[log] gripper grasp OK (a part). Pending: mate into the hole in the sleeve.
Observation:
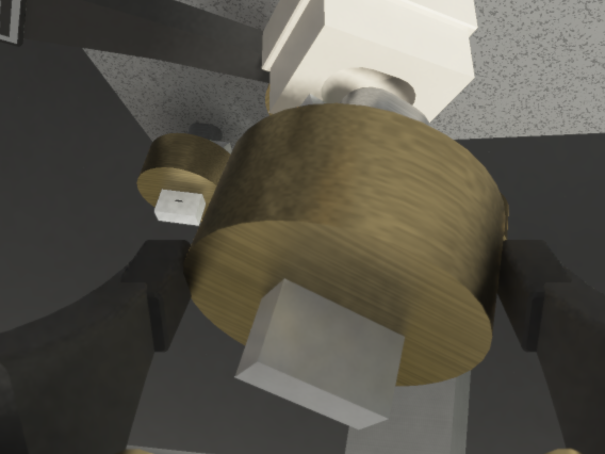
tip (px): [385, 120]
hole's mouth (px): [368, 95]
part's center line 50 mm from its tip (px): [326, 341]
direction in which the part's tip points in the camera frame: [0.22, -0.81, 0.55]
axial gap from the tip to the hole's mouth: 8 mm
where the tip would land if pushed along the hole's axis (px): [383, 90]
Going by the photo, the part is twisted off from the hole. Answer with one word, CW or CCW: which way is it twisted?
CW
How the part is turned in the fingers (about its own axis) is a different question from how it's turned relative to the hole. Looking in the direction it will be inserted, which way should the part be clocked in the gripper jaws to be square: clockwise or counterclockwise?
Counterclockwise
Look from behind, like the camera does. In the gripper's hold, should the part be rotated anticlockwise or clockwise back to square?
It should be rotated anticlockwise by 29.5 degrees.
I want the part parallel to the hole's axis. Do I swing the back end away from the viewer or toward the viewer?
away
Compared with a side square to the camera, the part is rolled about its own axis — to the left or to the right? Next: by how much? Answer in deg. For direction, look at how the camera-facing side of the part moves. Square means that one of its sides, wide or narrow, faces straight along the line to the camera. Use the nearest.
right, 21.8°
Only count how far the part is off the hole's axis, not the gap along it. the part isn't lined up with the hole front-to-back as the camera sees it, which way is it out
forward, toward the camera
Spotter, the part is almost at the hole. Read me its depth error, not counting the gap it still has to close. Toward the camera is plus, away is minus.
+1 mm
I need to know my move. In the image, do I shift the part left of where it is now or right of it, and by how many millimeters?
Left of it, 3 mm
